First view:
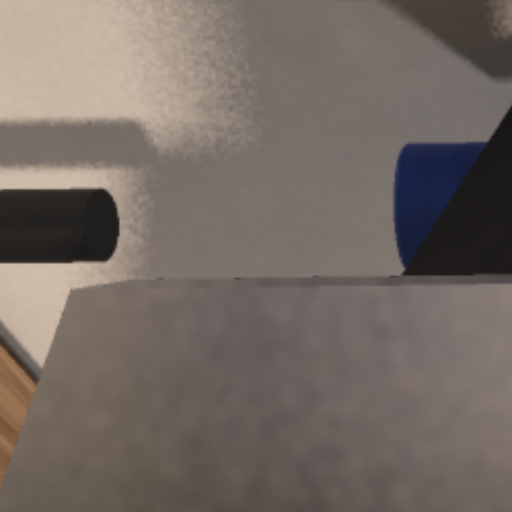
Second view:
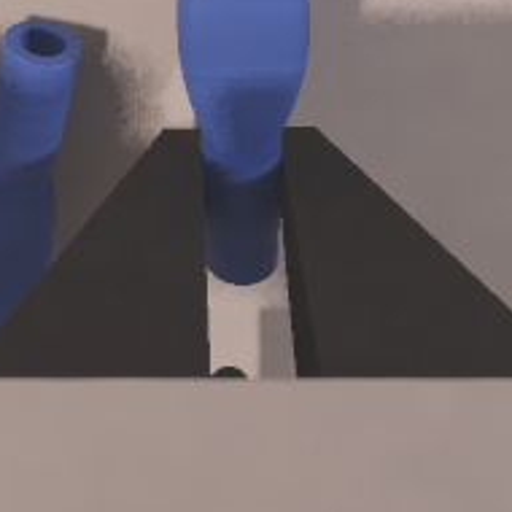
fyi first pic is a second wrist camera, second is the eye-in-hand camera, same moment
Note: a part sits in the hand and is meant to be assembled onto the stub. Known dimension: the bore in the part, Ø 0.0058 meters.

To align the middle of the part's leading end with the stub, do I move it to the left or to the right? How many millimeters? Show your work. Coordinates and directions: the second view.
Leading end at [241, 257], stub at [229, 382]
Gap along the axis ≈ 21.5 mm
Pushed straight on, it lands at [240, 367]
Its miss has a component of 11.1 px to the right
Scale that way ≈ 7.28 px/mm
Offset = 11.1 / 7.28 = 1.5 mm
So: left, 1.5 mm
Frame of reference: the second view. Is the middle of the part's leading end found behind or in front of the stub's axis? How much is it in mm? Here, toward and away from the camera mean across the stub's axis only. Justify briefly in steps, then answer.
The second view: leading end at [241, 257], stub at [229, 382]
The first view: leading end at [405, 208], stub at [102, 225]
Let g be the gap along the axis, d the offset away from the second view's camera, and s the offset to the right in the second view
s ≈ 1.5 mm
In the second view it looks 14.9 mm out along the axis: 0.59 g + 0.8 d - 0.01 s = 14.9
In the first view it looks 20.6 mm out along the axis: 0.9 g + 0.28 d + 0.33 s = 20.6
Solving: g = 21.5 mm, d = 2.8 mm
So: behind, 2.8 mm
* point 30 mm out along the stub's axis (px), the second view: [228, 224]
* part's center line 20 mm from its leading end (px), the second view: [241, 139]
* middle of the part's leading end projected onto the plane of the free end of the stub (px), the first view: [120, 212]
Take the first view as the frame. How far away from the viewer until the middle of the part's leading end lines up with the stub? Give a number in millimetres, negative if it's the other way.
-2.8
